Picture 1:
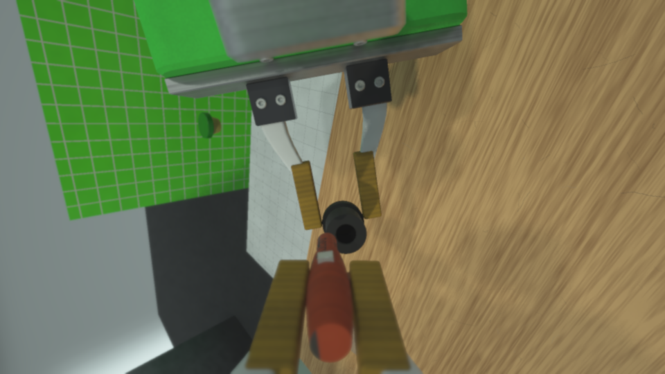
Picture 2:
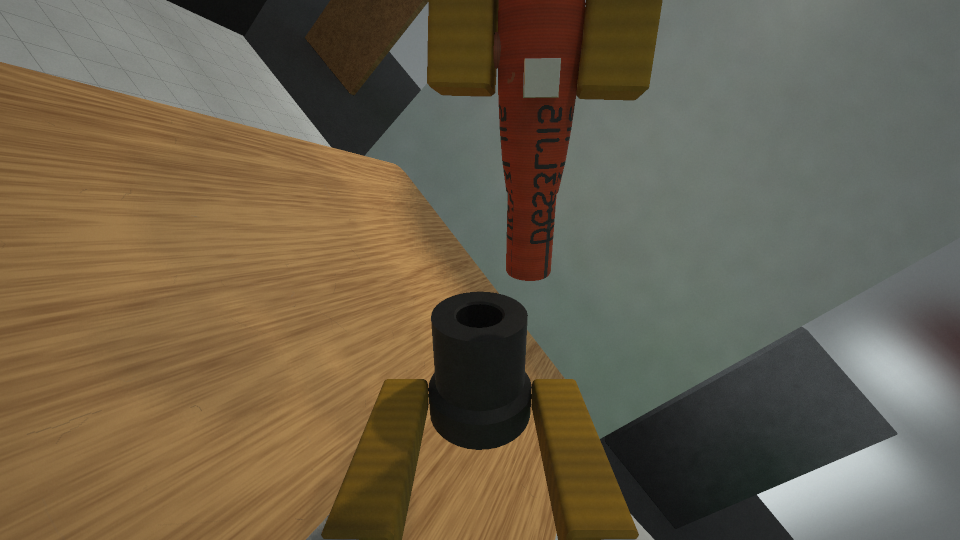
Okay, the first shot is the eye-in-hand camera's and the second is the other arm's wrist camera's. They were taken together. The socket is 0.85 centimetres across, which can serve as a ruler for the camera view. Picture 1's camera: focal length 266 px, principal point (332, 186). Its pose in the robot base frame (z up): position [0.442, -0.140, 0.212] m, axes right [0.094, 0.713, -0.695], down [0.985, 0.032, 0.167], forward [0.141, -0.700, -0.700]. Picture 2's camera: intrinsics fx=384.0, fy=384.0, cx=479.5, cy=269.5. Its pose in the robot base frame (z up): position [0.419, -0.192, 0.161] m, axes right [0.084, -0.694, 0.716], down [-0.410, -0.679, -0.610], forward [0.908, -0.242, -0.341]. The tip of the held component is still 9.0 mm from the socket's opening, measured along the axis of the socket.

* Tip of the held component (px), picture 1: (326, 241)
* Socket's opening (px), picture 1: (346, 234)
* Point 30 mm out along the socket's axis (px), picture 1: (354, 264)
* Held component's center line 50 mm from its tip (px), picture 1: (330, 326)
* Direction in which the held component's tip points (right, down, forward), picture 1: [-0.04, -0.14, 0.99]
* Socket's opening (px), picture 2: (479, 313)
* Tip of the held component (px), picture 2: (528, 271)
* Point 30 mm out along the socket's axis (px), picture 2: (477, 139)
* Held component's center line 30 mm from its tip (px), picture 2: (538, 69)
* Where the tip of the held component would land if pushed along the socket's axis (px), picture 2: (525, 318)
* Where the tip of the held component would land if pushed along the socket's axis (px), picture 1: (326, 234)
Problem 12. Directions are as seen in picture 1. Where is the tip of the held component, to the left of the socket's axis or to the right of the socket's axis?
Left
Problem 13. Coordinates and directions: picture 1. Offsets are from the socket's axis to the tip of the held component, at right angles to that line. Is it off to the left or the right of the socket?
left
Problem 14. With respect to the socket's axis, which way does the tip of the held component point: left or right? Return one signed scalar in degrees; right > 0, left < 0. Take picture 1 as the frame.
0
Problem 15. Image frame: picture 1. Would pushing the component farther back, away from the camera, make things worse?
No
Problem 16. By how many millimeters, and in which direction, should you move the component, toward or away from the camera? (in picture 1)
1.4 mm away from the camera
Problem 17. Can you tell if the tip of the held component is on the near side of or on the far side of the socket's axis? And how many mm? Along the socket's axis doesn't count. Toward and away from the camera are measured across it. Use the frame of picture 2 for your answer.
Near side, 1.1 mm
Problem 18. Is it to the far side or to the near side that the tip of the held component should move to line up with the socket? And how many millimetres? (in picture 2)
Far side, 1.1 mm
